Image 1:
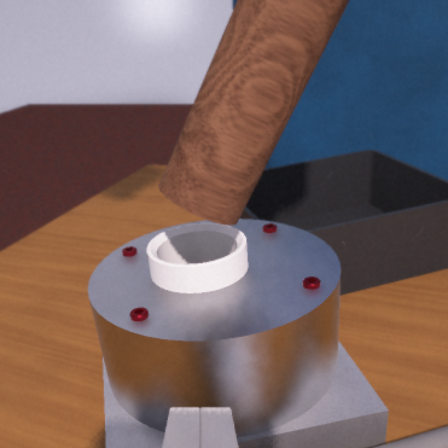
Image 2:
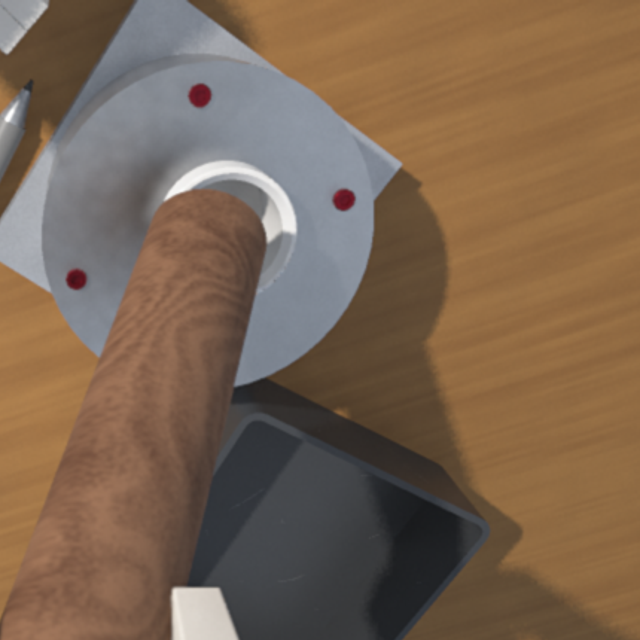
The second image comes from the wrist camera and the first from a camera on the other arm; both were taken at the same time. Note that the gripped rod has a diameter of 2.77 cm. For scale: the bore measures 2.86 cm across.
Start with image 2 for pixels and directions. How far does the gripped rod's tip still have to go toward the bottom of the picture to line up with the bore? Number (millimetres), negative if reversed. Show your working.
Tip at [207, 238], bore at [228, 237]
Gap along the axis ≈ 17.7 mm
Pushed straight in, it lands at [197, 221]
Its miss has a component of 16.4 px toward the top of the picture
Scale that way ≈ 3.89 px/mm
Offset = 16.4 / 3.89 = 4.2 mm
So: 4.2
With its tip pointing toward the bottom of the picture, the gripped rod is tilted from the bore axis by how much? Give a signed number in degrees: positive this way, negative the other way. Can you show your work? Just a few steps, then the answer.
Tip at [207, 238]
50 mm back along its center line: [159, 394]
If it were straight, that would be at [247, 306]
The difference has a component of 101.5 px toward the bottom of the picture
At about 4.89 px/mm, that's 101.5 / 4.89 = 20.8 mm
Its back end leans asin(20.8 / 50) = 25° that way, so its tip points toward the top of the picture
So: -25
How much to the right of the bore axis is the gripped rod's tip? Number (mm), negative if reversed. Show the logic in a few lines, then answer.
Tip at [207, 238], bore at [228, 237]
Gap along the axis ≈ 17.7 mm
Pushed straight in, it lands at [197, 221]
Its miss has a component of 32.1 px to the left
Scale that way ≈ 3.9 px/mm
Offset = 32.1 / 3.9 = 8.2 mm
So: -8.2
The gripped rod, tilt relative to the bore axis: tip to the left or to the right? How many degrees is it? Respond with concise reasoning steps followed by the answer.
Tip at [207, 238]
50 mm back along its center line: [159, 394]
If it were straight, that would be at [247, 306]
The difference has a component of 76.2 px to the left
At about 5.22 px/mm, that's 76.2 / 5.22 = 14.6 mm
Its back end leans asin(14.6 / 50) = 17° that way, so its tip points to the right
So: 17° right
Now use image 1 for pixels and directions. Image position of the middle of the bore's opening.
[196, 242]
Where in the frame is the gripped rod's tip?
[198, 203]
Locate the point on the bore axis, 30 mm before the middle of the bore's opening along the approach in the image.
[186, 158]
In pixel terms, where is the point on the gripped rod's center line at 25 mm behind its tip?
[232, 130]
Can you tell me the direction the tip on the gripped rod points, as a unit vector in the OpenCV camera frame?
[-0.42, 0.82, 0.38]
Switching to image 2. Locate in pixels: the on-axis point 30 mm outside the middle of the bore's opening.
[251, 270]
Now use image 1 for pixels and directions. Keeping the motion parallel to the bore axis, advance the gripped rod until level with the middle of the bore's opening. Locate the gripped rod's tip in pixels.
[203, 252]
